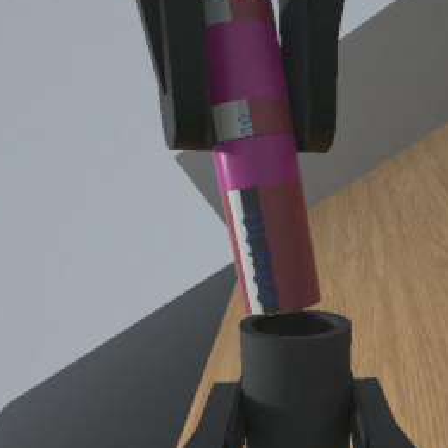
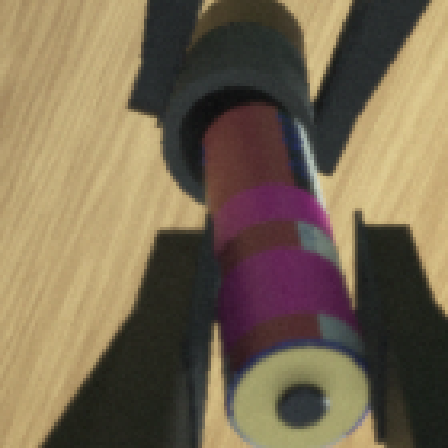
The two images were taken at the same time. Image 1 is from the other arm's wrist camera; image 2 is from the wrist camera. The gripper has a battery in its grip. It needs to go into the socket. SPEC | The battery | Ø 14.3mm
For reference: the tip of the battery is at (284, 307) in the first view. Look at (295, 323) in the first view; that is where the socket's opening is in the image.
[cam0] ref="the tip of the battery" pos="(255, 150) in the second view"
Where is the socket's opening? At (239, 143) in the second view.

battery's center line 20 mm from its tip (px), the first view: (263, 196)
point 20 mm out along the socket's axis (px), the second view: (233, 196)

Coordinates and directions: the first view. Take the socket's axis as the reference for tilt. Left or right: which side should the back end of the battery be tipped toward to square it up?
Right

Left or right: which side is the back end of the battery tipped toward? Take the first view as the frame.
Left

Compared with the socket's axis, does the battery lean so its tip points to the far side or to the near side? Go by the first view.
near side

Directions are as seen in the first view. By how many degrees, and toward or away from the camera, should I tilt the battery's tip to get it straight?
7 degrees, away from the camera.
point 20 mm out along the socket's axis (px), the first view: (293, 214)
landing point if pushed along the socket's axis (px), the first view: (284, 324)
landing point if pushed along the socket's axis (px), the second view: (255, 143)
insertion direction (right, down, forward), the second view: [-0.12, -0.36, 0.92]
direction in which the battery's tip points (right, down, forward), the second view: [-0.22, -0.51, 0.83]
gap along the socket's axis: 3.3 mm

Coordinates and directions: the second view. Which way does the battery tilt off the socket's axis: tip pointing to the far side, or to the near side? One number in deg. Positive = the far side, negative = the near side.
-9

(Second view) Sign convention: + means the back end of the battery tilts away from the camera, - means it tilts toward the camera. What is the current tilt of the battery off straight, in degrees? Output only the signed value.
+9
